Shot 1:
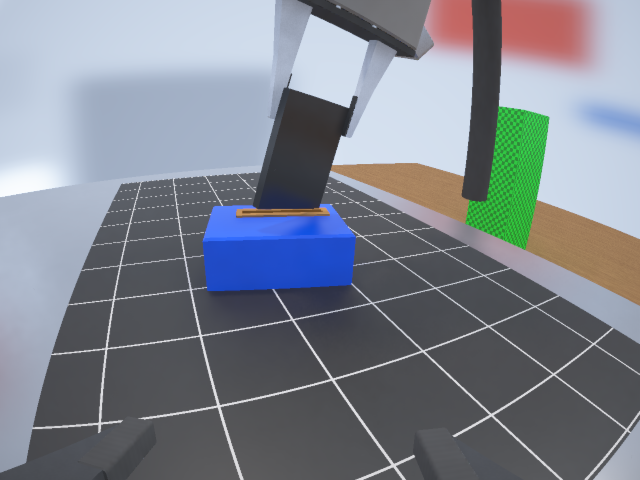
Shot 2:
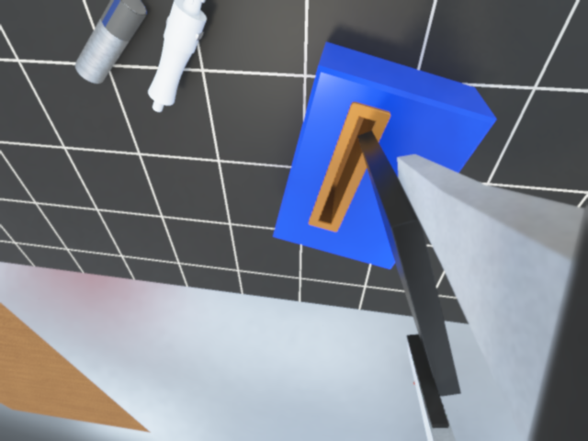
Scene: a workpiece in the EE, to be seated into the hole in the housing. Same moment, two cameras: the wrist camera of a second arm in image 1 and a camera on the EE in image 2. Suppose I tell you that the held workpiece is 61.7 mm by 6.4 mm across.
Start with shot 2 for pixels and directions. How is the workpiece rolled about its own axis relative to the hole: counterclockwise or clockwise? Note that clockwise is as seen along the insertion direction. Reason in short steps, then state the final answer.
Across its leading end, its midline runs from [375, 197] to [388, 193]
Matched to the hole, that would run from [375, 193] to [388, 196]
So it's rolled about 36° counterclockwise
Final answer: counterclockwise
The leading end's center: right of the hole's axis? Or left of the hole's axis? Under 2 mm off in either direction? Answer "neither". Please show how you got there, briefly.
Leading end at [382, 195], hole at [343, 178]
Gap along the axis ≈ 8.4 mm
Pushed straight in, it lands at [381, 184]
Its miss has a component of 38.2 px right
Scale that way ≈ 2.08 px/mm
Offset = 38.2 / 2.08 = 18.4 mm
Final answer: right
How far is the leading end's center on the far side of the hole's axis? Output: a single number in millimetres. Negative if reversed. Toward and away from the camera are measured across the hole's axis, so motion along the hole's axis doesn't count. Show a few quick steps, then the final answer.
Shot 2: leading end at [382, 195], hole at [343, 178]
Shot 1: leading end at [288, 207], hole at [282, 210]
Let g be the gap along the axis, d the offset away from shot 2's camera, and s the offset to the right in shot 2
s ≈ 18.4 mm
In shot 2 it looks 6.9 mm out along the axis: 0.55 g + 0.83 d - 0.08 s = 6.9
In shot 1 it looks 2.6 mm out along the axis: 0.96 g - 0.13 d - 0.26 s = 2.6
Solving: g = 8.3 mm, d = 4.6 mm
Final answer: 4.6
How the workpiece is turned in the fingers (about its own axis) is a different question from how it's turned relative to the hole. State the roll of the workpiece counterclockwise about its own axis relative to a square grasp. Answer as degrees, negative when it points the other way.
10
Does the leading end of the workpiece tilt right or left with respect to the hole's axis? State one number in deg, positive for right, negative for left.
-6
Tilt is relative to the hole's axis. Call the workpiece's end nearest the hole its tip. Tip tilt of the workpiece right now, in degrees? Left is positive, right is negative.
+6°
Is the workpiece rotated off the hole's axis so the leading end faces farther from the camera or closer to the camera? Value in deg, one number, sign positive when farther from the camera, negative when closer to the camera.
13
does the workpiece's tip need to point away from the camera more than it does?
no
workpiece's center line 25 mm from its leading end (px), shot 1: [297, 174]
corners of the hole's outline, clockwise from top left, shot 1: [242, 210], [320, 209], [322, 211], [242, 213]
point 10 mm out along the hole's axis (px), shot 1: [282, 198]
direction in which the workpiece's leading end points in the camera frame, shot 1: [-0.28, 0.90, 0.33]
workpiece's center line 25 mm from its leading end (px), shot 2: [391, 219]
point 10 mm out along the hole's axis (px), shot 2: [342, 189]
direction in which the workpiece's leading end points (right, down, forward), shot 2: [0.08, -0.49, 0.87]
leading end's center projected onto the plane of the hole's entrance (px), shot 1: [287, 218]
